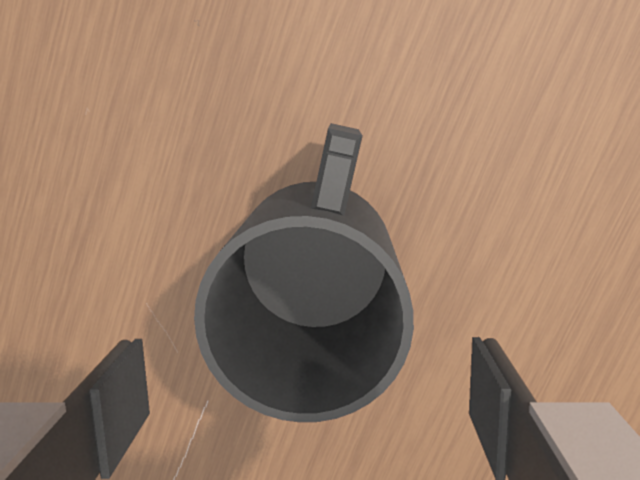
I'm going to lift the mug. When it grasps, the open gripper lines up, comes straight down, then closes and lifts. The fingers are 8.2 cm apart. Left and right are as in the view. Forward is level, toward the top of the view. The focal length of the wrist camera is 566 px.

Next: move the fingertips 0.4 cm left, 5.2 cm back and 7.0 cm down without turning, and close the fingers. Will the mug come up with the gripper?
No.
